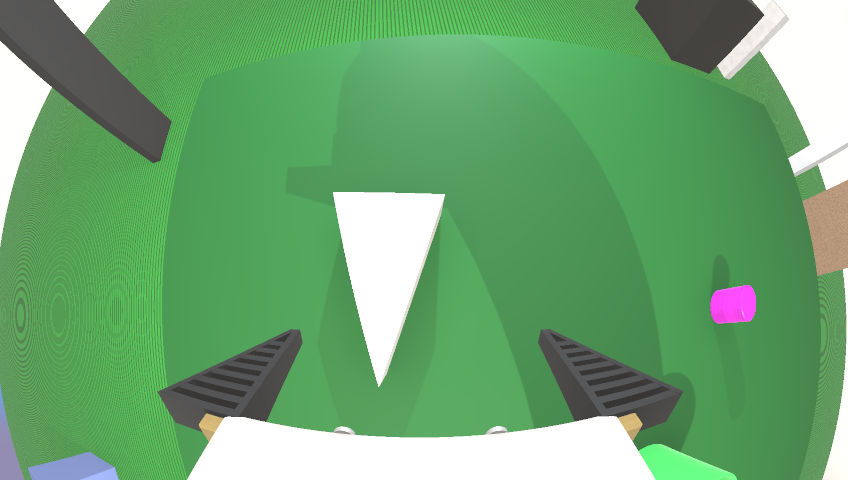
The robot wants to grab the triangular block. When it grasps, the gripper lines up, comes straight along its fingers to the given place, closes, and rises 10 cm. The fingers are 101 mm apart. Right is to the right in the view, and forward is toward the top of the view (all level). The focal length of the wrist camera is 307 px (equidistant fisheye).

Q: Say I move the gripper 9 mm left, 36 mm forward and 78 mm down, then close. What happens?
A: It's held firmly, and lifts cleanly.

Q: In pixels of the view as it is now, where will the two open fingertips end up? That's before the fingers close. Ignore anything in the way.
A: (333, 275) and (481, 275)
